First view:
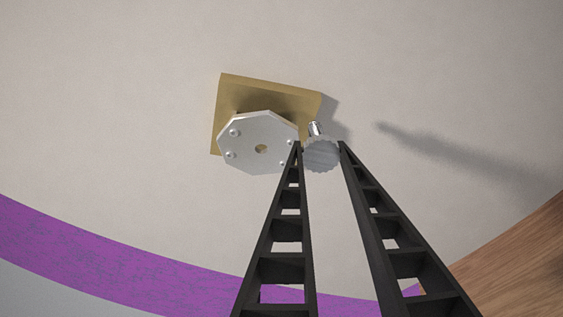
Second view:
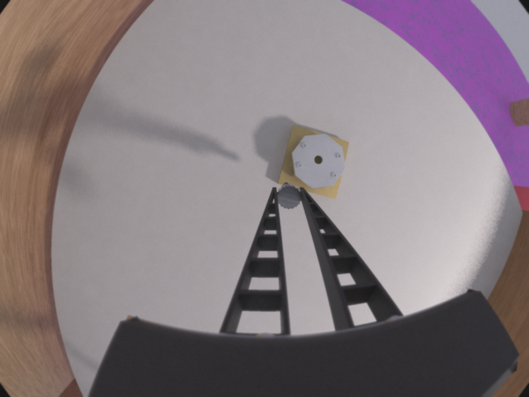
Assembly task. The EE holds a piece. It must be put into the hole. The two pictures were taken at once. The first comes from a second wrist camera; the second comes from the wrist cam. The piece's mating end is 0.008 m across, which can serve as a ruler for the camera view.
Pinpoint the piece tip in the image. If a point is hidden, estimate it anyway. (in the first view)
[314, 126]
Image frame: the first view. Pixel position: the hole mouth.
[261, 149]
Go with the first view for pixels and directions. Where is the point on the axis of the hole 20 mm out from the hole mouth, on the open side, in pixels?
[259, 172]
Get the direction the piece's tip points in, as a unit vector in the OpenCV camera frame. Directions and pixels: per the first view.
[-0.01, -0.54, 0.84]
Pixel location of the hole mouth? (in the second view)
[318, 159]
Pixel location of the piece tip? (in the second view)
[286, 186]
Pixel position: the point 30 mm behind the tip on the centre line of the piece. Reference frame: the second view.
[289, 196]
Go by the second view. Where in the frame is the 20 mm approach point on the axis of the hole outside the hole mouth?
[324, 158]
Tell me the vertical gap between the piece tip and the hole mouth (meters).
0.0080 m
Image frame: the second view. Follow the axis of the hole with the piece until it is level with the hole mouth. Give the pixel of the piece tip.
[285, 185]
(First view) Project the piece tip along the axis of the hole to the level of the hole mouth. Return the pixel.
[313, 117]
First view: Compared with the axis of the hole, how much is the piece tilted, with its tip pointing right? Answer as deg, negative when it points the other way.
-1
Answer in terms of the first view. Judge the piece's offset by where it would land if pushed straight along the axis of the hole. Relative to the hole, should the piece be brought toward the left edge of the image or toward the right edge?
It should be brought toward the left edge.
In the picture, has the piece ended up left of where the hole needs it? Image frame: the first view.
No
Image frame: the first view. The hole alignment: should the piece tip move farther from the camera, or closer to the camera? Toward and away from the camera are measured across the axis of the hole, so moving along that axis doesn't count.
Farther
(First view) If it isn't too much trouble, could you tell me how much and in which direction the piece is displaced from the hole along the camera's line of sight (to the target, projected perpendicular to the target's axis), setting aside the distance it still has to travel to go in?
24.8 mm toward the camera
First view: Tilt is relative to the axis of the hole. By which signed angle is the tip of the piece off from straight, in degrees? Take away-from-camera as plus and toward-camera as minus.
+13°
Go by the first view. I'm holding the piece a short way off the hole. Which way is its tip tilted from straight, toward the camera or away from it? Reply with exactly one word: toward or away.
away
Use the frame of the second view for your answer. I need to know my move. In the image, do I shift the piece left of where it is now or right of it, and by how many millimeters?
Right of it, 31.5 mm
